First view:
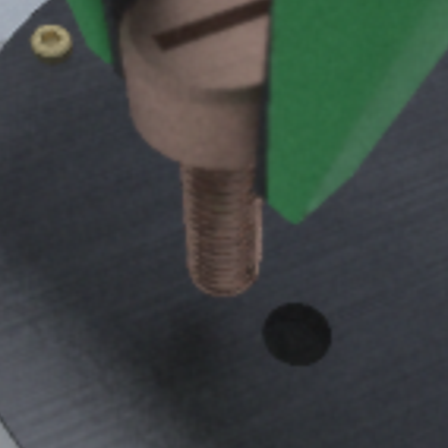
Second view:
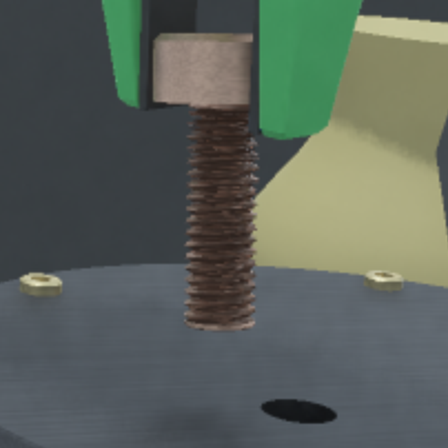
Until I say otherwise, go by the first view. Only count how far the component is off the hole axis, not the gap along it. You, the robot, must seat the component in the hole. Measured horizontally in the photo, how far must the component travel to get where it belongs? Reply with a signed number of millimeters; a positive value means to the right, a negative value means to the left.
+13 mm
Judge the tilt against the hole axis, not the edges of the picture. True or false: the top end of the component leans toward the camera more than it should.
False
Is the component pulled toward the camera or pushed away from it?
pushed
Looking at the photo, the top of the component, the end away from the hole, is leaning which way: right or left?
left
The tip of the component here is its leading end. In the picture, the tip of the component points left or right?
right
